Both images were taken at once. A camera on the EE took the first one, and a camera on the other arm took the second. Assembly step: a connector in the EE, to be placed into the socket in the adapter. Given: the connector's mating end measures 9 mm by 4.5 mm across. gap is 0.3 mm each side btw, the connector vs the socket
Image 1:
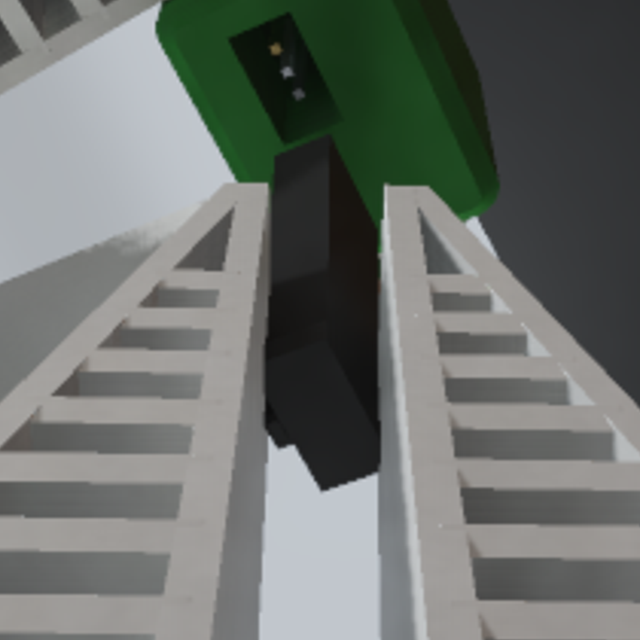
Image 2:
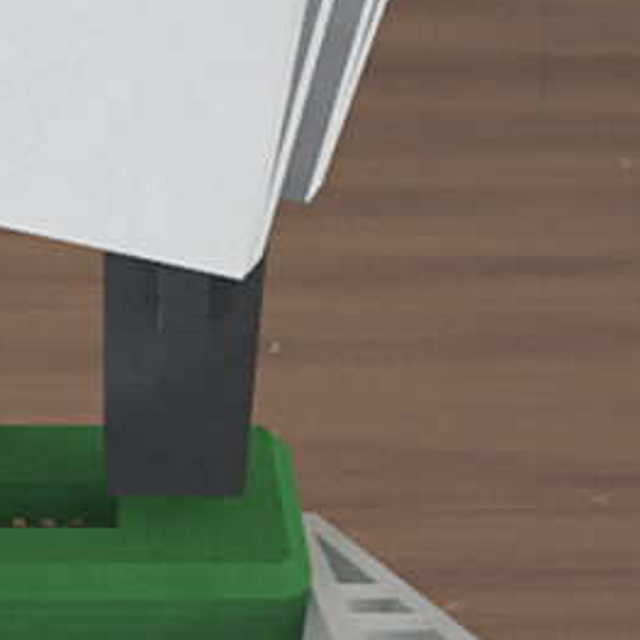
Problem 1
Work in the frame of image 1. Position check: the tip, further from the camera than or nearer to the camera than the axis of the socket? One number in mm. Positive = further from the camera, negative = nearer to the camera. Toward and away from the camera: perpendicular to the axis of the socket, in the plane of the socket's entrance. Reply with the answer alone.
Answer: 7.8
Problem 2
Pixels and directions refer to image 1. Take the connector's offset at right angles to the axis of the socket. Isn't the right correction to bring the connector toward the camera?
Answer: Yes
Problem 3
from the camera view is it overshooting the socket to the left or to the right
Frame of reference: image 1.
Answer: to the right
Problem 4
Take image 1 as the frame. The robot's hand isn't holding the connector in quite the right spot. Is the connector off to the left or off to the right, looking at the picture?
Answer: It's off to the right.
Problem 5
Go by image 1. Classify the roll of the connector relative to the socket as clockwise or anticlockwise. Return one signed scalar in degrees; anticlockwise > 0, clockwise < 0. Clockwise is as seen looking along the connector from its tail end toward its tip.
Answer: -1
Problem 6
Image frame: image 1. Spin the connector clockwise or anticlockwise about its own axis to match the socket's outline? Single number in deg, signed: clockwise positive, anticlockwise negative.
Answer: -1
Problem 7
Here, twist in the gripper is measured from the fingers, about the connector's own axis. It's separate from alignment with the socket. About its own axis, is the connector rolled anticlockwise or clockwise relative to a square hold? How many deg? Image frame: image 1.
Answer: 25° anticlockwise
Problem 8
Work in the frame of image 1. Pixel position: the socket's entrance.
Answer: [286, 80]
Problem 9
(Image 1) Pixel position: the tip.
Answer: [327, 191]
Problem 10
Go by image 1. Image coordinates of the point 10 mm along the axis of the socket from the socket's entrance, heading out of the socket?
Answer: [282, 141]
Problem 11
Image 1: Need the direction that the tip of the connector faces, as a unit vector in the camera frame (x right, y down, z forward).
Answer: [0.00, -0.57, 0.82]
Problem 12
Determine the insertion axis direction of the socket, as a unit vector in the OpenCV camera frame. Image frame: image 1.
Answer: [0.00, -0.57, 0.82]
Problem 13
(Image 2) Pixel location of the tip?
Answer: [173, 478]
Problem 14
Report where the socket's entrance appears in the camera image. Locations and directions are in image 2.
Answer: [46, 504]
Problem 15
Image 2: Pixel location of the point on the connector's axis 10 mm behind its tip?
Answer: [178, 344]
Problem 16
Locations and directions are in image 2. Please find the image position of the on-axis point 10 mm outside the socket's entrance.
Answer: [40, 377]
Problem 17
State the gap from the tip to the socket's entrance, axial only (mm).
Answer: 2.6
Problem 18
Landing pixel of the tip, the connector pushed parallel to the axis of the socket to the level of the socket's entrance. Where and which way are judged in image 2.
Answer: [171, 510]
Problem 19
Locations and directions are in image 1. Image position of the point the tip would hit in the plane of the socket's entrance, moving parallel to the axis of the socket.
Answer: [327, 175]
